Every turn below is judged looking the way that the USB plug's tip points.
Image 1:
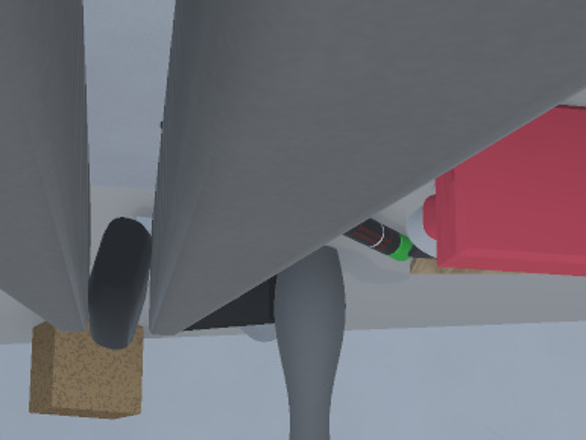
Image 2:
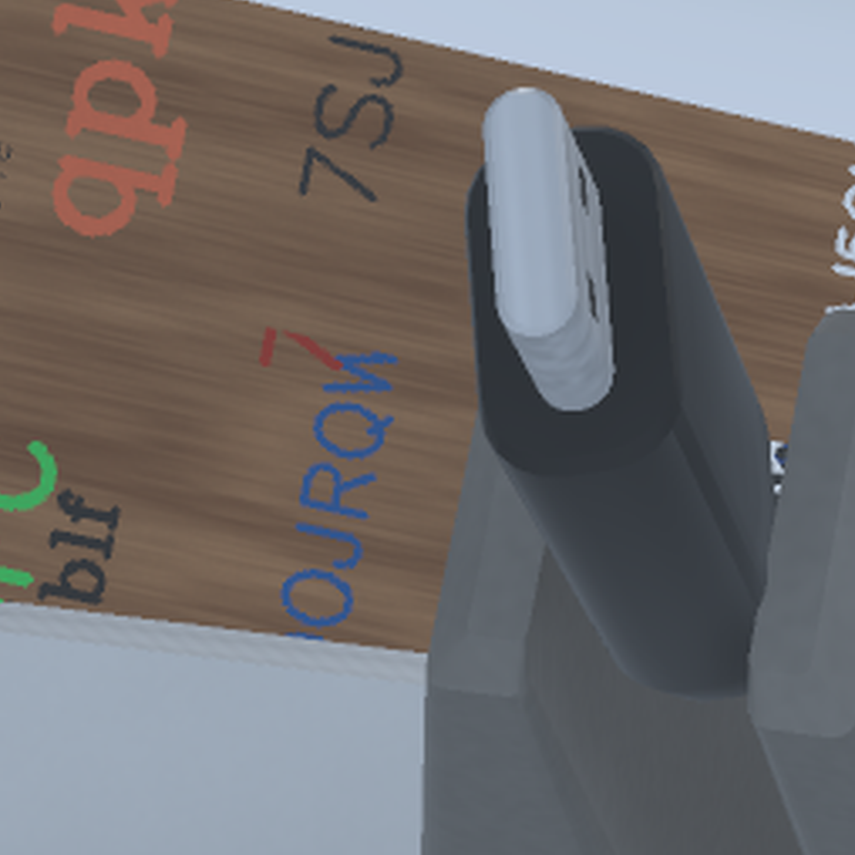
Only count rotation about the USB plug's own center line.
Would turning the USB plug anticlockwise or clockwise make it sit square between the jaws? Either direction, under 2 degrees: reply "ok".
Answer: anticlockwise
